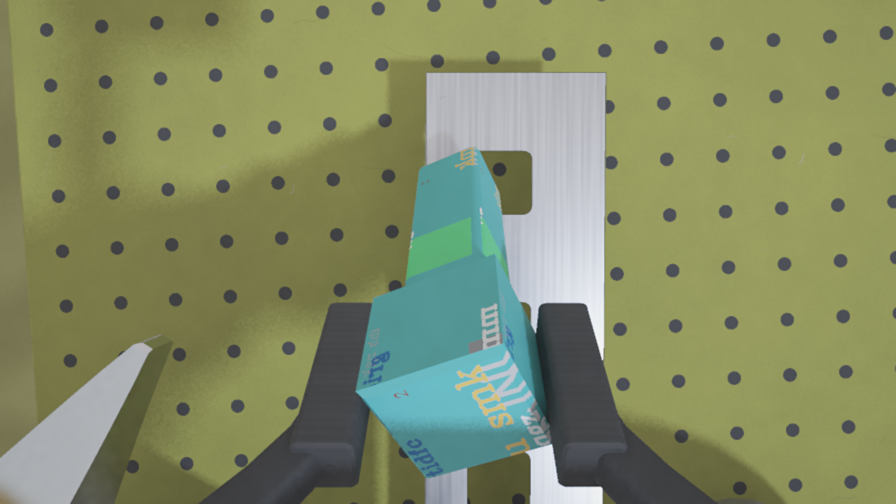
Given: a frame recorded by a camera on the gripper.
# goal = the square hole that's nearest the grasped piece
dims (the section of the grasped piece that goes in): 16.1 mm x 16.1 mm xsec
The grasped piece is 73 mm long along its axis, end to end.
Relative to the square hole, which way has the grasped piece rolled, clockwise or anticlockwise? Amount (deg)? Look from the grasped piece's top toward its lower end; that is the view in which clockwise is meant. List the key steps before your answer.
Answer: Across its lower end, its midline runs from (430, 195) to (489, 171)
Matched to the square hole, that would run from (427, 183) to (491, 183)
So it's rolled about 24° anticlockwise
So: anticlockwise, 24°
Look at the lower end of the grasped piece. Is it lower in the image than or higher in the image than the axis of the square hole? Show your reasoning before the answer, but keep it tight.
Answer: Lower end at (459, 183), square hole at (500, 182)
Gap along the axis ≈ 11.6 mm
Pushed straight in, it lands at (460, 187)
Its miss has a component of 4.5 px toward the bottom of the picture
Scale that way ≈ 3.7 px/mm
Offset = 4.5 / 3.7 = 1.2 mm
So: lower
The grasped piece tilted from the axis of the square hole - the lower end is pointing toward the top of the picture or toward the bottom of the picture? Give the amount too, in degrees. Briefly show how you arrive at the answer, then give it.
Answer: Lower end at (459, 183)
50 mm back along its center line: (460, 316)
If it were straight, that would be at (457, 158)
The difference has a component of 158.9 px toward the bottom of the picture
At about 5.82 px/mm, that's 158.9 / 5.82 = 27.3 mm
Its top leans asin(27.3 / 50) = 33° that way, so its lower end points toward the top of the picture
So: up, 33°
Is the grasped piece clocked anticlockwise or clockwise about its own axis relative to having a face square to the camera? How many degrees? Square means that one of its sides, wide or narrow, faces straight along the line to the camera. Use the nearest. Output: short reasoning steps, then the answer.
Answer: Across its lower end, its midline runs from (430, 195) to (489, 171)
Square to the camera, that would run from (427, 183) to (491, 183)
So it's rolled about 24° anticlockwise
So: anticlockwise, 24°
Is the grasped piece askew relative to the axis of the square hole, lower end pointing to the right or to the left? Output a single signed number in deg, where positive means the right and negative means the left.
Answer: 0
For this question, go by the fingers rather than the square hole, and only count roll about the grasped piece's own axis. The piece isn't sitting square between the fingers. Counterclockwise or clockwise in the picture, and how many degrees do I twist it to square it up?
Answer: Clockwise, 24°
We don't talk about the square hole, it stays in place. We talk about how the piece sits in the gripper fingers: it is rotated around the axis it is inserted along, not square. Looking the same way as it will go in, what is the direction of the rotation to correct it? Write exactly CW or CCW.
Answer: CW
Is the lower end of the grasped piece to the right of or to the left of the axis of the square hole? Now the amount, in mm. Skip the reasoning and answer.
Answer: left, 10.9 mm
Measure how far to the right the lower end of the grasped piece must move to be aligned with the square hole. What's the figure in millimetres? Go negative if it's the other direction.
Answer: 10.9
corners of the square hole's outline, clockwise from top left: (468, 150), (532, 150), (532, 215), (467, 214)
